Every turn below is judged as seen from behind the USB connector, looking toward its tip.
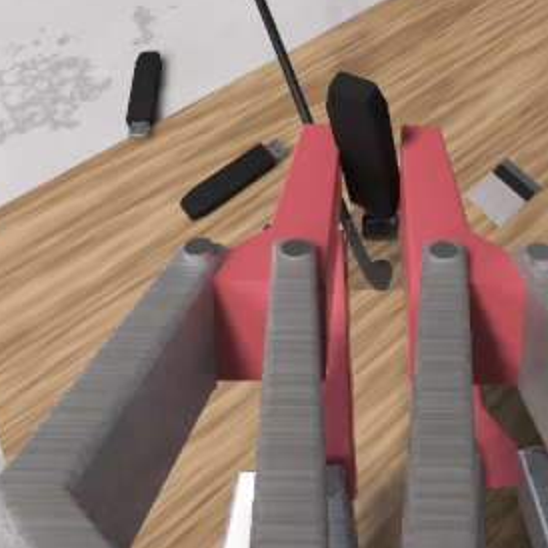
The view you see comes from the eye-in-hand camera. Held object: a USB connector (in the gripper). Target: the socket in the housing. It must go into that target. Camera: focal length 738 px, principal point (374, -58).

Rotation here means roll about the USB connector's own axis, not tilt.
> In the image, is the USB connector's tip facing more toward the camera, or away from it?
Away
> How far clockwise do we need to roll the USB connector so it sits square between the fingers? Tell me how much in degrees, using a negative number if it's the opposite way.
-27
